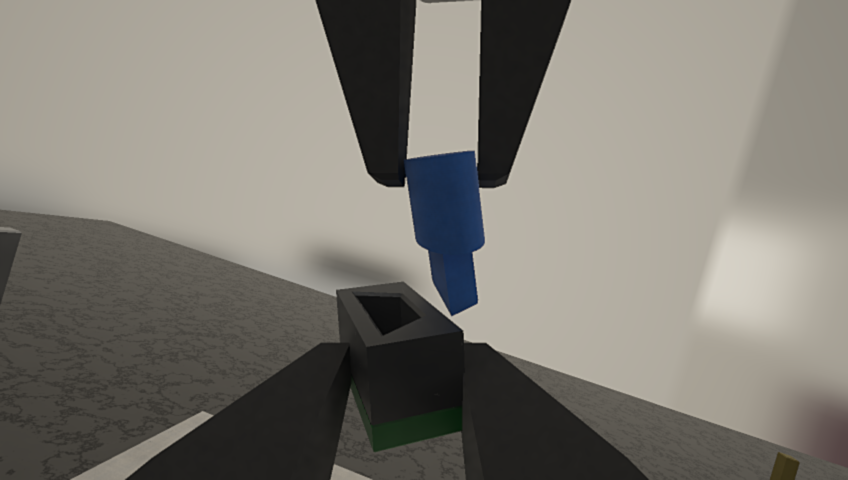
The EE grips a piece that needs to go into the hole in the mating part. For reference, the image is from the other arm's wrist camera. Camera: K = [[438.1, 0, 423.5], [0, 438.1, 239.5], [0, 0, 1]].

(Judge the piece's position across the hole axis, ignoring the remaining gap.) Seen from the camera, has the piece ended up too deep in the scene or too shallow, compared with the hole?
Too deep
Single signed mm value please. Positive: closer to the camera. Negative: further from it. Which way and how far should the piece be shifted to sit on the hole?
4.0
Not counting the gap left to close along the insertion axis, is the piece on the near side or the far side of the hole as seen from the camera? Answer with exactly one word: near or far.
far
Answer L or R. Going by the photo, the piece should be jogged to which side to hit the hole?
L
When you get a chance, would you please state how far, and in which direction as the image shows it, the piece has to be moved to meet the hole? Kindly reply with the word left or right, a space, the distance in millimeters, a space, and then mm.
left 17.7 mm
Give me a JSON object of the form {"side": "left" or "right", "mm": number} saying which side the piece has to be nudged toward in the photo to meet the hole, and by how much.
{"side": "left", "mm": 17.7}
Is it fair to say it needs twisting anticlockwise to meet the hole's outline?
Yes
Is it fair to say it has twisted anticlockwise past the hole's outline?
No
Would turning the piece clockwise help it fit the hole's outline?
No.
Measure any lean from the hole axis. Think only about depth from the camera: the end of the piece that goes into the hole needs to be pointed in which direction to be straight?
Toward the camera
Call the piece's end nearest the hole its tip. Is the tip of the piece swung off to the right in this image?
Yes.
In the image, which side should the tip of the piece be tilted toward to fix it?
Left
